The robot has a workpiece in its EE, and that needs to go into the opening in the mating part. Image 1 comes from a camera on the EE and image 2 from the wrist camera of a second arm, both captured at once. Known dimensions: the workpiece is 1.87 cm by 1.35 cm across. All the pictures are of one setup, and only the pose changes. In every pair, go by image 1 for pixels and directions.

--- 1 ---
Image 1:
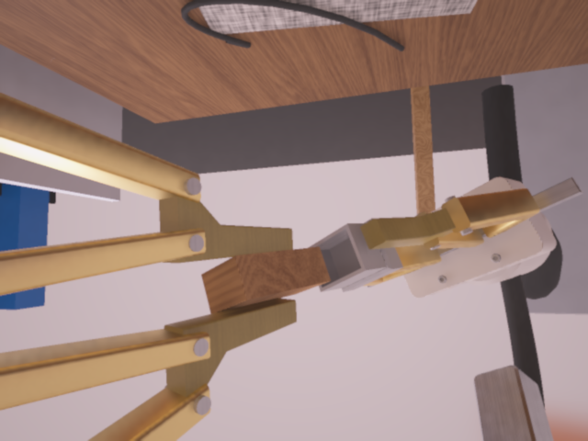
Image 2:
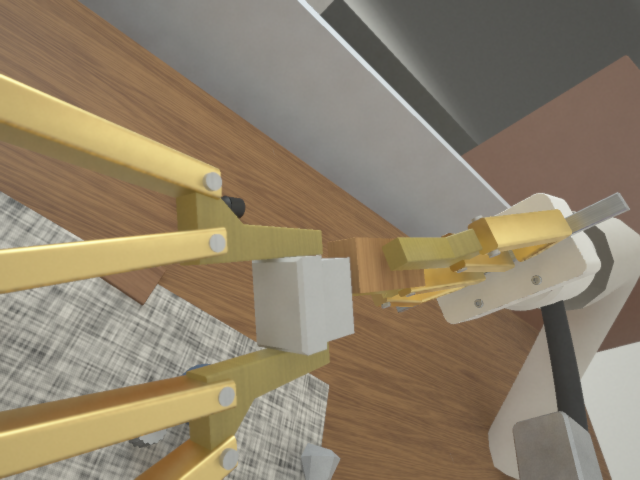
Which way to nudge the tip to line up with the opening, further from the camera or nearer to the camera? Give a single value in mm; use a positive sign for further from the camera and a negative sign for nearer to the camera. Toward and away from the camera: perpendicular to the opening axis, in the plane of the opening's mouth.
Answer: -8.1
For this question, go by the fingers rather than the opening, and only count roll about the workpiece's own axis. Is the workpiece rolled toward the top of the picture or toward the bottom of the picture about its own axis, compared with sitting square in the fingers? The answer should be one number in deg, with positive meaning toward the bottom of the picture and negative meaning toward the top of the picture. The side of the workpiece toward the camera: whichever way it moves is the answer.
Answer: -19
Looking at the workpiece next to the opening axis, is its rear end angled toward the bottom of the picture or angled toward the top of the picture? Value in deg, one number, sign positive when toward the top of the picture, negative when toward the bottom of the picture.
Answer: -2
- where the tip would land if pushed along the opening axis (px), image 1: (319, 269)
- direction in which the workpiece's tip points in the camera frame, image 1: [0.66, -0.02, 0.75]

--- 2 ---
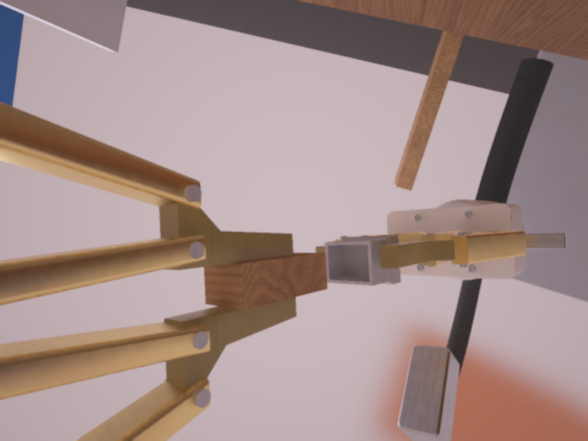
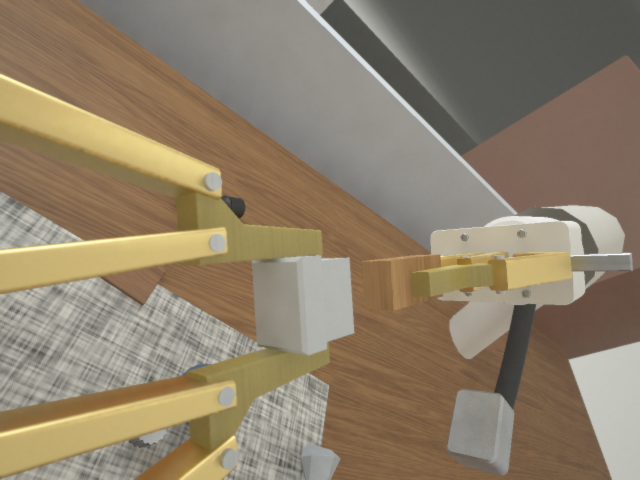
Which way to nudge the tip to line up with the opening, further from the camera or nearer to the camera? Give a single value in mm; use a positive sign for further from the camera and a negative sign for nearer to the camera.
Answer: 0.0
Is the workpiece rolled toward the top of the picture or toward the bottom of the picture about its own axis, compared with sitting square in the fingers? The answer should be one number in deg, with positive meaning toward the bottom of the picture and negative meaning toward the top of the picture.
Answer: 0
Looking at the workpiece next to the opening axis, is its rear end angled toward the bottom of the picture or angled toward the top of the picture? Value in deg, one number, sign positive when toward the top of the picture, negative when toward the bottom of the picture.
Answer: 0
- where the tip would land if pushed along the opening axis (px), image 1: (347, 262)
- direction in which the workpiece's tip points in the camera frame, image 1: [0.66, -0.02, 0.75]

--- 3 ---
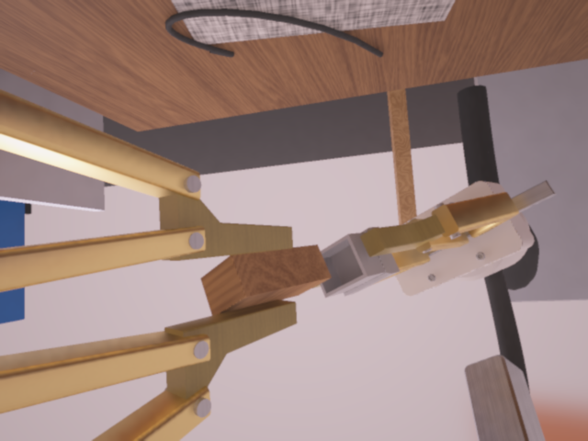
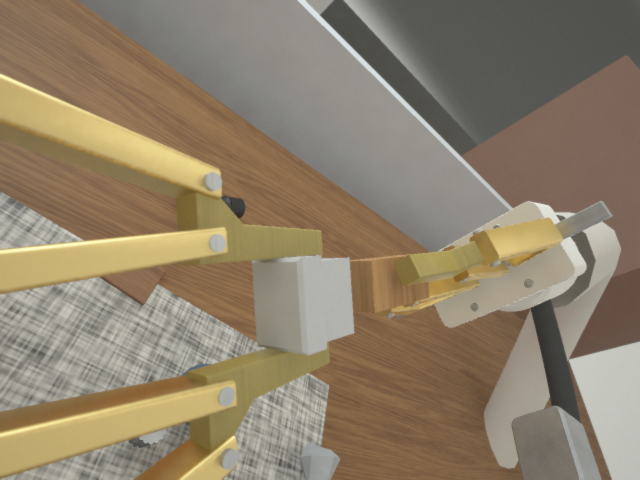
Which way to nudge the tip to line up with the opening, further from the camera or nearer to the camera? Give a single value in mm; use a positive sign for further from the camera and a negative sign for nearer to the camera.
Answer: -1.0
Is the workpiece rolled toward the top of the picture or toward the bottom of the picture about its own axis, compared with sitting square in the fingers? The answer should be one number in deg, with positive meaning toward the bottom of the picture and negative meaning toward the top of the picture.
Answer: -25
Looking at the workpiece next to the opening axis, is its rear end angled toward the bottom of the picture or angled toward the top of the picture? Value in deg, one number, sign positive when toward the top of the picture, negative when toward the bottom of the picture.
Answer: 0
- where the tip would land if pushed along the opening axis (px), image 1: (334, 265)
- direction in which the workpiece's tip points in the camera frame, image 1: [0.68, -0.03, 0.74]

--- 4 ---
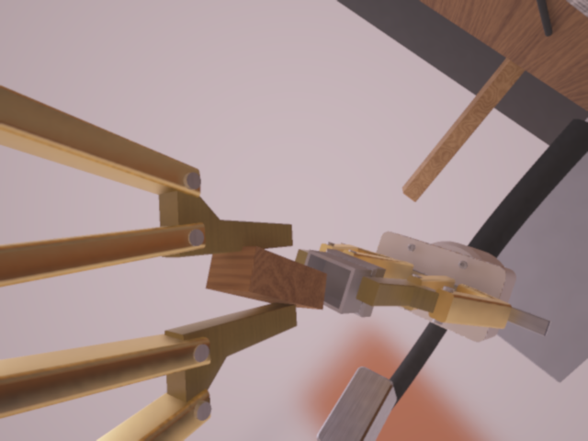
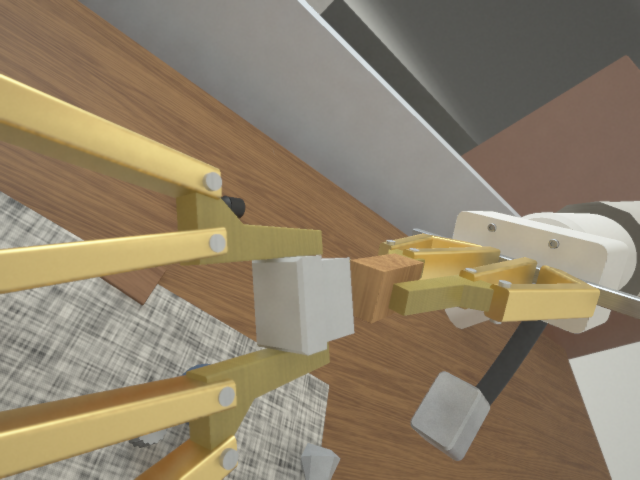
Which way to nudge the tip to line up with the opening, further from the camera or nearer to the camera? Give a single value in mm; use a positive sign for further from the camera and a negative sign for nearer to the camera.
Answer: -1.3
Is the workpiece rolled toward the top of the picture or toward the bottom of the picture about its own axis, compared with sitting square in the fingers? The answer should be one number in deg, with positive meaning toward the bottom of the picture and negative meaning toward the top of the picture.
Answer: 0
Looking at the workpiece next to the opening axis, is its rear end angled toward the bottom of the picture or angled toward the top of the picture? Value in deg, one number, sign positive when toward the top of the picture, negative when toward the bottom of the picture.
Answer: 9
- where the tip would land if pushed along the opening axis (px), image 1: (321, 290)
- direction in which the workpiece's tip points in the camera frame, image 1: [0.58, 0.31, 0.76]

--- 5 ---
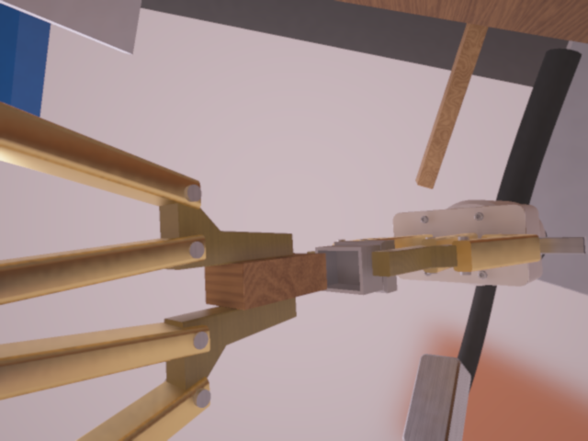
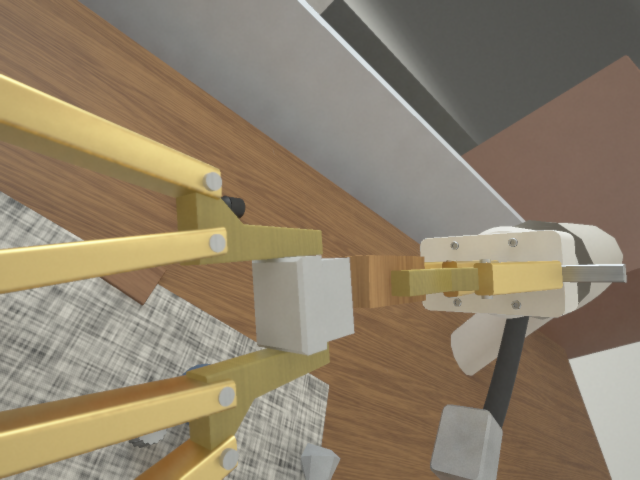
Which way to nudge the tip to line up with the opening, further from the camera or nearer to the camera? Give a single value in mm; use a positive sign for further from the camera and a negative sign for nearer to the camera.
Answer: -2.4
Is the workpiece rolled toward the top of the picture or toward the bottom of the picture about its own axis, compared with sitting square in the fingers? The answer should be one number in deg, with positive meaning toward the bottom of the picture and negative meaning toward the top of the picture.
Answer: 0
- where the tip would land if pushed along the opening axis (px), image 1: (332, 266)
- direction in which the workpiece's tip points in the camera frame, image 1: [0.65, -0.01, 0.76]

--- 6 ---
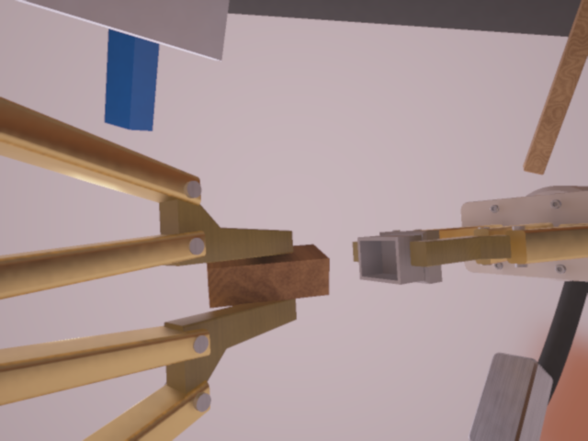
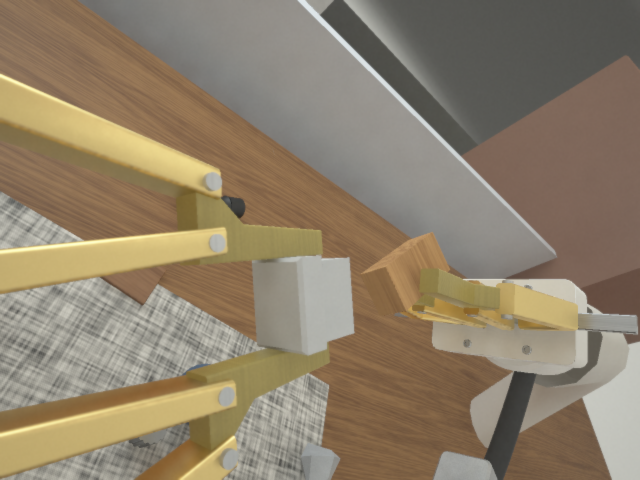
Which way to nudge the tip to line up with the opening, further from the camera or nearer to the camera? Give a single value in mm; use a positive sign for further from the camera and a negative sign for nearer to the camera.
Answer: 3.0
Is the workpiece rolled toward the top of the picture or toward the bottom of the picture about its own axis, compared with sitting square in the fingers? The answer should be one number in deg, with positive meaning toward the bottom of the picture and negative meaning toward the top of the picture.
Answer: 14
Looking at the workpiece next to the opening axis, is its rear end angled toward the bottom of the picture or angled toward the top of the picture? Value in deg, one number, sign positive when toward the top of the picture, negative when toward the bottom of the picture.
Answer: 2
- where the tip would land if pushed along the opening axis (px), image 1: (382, 260)
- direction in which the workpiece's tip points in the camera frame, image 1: [0.97, -0.06, 0.23]
